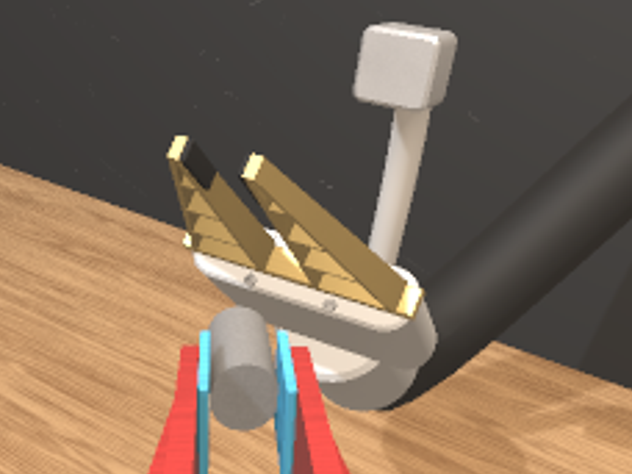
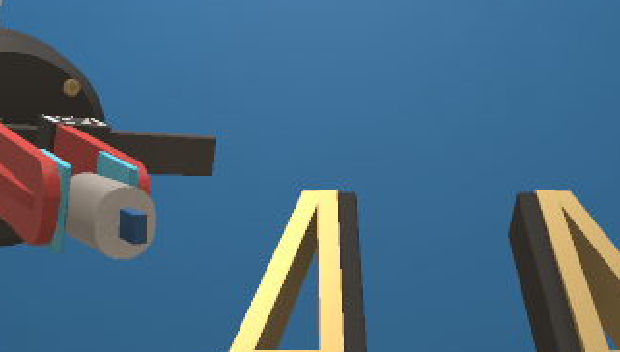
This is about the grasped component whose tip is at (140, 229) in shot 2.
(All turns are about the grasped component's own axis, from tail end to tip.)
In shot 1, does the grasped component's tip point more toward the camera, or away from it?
away
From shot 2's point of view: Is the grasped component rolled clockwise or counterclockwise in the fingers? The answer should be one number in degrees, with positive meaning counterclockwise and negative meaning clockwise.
5
